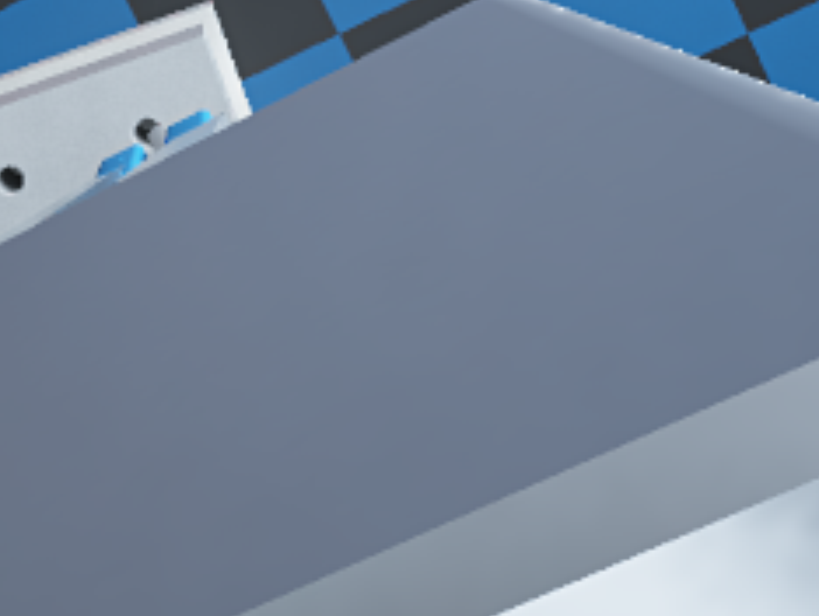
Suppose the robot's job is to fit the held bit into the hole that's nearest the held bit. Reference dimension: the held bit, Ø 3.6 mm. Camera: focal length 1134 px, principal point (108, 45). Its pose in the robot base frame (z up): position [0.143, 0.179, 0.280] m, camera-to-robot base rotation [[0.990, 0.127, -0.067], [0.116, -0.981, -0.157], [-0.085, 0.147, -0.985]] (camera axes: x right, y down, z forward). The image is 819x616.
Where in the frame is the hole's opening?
(147, 133)
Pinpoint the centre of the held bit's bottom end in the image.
(159, 135)
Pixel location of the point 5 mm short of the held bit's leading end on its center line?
(160, 140)
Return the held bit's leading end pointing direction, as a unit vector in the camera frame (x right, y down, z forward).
[-0.01, -0.09, 1.00]
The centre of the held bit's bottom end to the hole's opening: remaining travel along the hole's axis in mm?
Unclear when looking along the axis: probably 5 to 27 mm. A look from the side would settle it.
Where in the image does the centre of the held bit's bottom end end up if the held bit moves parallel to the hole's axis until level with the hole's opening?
(162, 117)
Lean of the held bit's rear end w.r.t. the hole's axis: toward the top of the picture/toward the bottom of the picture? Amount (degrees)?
Up, 3.4°
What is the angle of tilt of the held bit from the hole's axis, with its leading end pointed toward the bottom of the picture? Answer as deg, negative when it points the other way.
3.4
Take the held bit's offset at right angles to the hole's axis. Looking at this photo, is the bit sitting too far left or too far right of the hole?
It's sitting too far right.
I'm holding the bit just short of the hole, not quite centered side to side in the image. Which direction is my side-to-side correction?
Leftward.
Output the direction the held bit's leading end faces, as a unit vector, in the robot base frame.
[-0.09, -0.07, -0.99]
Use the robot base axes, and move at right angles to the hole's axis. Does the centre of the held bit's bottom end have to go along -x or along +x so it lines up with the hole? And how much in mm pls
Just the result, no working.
-x, 2.5 mm
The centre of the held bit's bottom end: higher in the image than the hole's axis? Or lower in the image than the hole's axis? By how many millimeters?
Higher, 3.1 mm
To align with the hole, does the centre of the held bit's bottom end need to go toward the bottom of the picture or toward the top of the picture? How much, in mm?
Down, 3.1 mm
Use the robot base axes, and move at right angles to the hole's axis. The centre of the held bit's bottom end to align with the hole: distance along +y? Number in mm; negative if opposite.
-3.4
